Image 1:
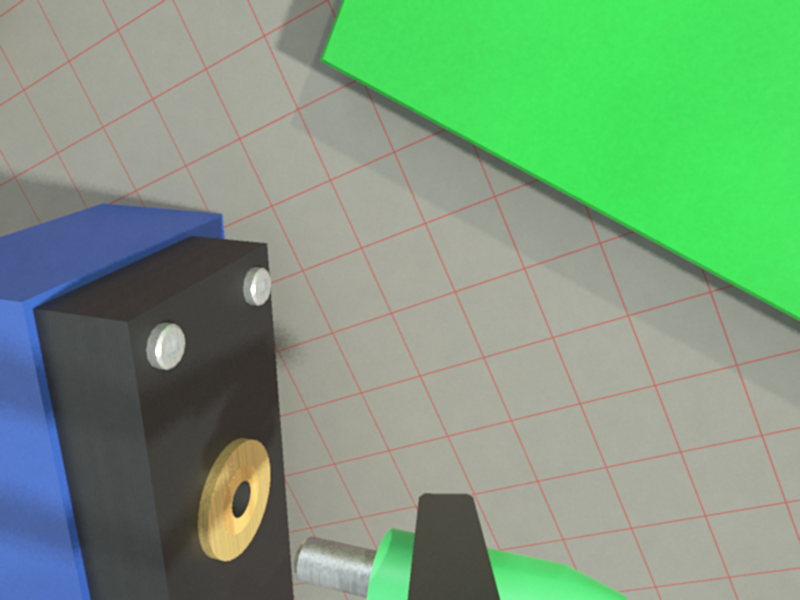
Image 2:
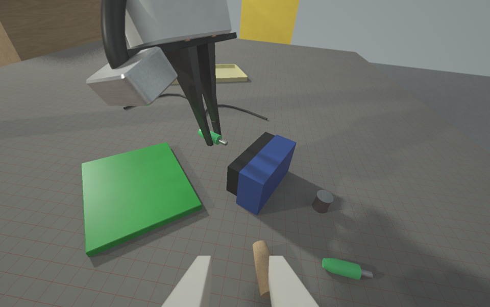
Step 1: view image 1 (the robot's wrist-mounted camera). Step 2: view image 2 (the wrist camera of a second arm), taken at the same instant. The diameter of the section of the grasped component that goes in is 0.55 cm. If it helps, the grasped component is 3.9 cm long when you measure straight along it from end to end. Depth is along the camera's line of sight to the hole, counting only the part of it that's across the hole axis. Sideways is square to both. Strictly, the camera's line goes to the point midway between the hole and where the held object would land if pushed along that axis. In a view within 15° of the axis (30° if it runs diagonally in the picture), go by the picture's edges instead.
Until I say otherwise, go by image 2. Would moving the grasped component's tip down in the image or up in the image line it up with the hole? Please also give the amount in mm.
Down, 7.7 mm

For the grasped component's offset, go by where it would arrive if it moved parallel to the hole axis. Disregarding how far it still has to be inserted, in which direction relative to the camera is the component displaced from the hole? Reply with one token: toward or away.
toward

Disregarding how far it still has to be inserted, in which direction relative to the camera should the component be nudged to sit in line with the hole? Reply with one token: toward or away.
away
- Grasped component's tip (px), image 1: [300, 557]
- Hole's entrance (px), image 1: [241, 499]
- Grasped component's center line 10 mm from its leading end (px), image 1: [376, 574]
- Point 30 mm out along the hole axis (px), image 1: [421, 537]
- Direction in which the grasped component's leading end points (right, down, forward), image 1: [-0.95, -0.11, 0.29]
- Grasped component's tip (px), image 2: [226, 143]
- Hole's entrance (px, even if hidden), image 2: [244, 159]
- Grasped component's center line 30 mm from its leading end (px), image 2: [206, 134]
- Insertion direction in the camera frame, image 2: [0.84, 0.39, -0.39]
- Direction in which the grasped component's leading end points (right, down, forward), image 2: [0.84, 0.38, -0.39]
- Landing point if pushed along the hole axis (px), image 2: [242, 150]
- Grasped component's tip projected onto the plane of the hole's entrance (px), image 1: [163, 525]
